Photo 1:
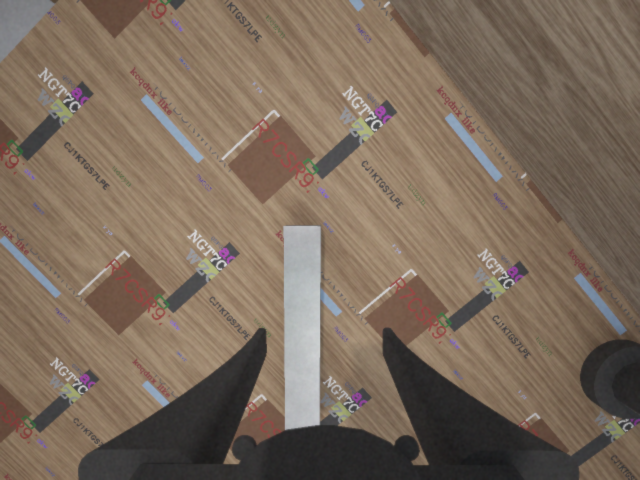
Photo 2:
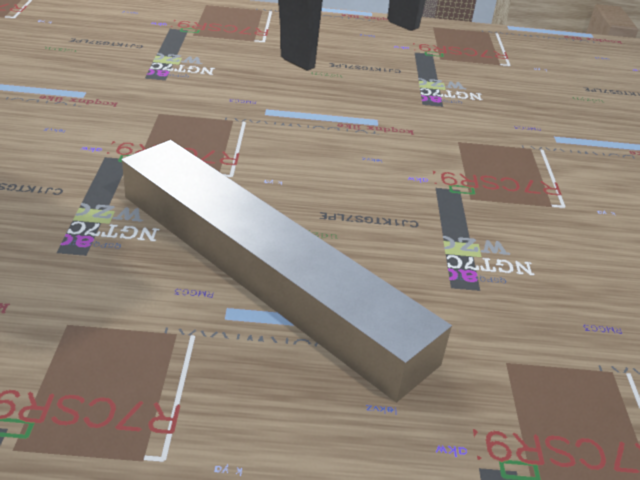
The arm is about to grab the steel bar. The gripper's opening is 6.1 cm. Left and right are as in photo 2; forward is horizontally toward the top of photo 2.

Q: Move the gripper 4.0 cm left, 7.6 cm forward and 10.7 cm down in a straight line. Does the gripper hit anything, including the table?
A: No
